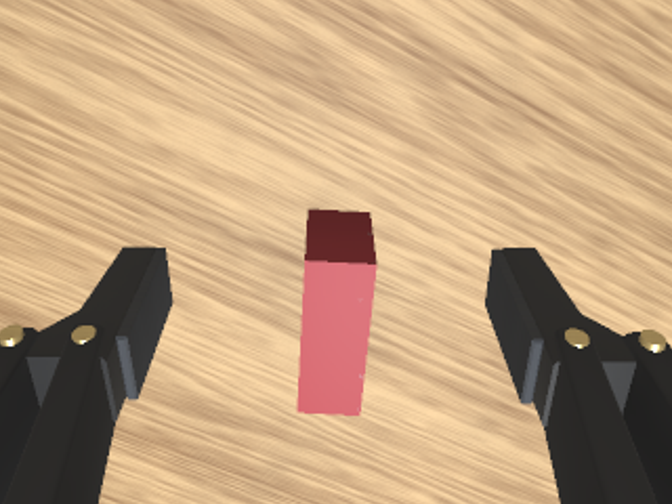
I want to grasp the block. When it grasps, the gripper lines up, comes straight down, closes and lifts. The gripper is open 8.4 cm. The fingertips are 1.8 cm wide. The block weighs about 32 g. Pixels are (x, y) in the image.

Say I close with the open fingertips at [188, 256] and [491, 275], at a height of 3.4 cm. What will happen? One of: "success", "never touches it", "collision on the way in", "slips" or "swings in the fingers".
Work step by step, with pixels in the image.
Way in: clear.
Between the pads: nothing. They close 0.5 cm short of it.
Answer: never touches it
